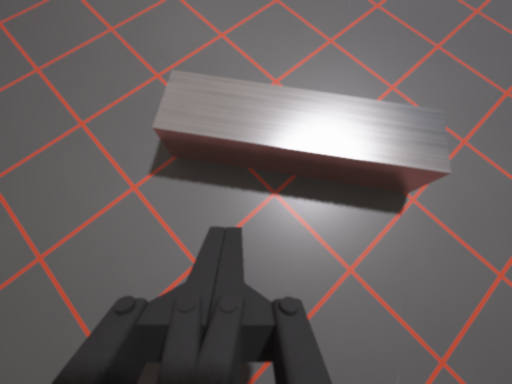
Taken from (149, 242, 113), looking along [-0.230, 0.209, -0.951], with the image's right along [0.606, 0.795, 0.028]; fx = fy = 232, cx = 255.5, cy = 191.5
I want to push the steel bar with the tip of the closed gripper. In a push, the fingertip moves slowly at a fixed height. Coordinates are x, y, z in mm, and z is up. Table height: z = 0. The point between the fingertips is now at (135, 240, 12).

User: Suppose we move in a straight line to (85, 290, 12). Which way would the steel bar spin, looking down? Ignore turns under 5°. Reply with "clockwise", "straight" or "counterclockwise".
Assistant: clockwise

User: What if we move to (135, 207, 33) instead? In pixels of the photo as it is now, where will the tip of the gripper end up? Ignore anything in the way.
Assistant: (132, 299)
